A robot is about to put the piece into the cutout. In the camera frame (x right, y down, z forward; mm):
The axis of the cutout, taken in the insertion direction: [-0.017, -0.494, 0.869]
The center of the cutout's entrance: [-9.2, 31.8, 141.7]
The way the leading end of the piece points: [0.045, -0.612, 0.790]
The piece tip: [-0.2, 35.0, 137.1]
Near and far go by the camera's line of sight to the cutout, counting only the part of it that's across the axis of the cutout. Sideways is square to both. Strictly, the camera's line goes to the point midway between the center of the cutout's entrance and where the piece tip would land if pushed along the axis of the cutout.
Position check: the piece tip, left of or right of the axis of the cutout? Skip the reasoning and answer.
Right
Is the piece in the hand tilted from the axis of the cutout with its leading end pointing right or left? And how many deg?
3° right
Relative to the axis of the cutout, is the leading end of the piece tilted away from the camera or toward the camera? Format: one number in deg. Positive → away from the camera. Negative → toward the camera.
-8
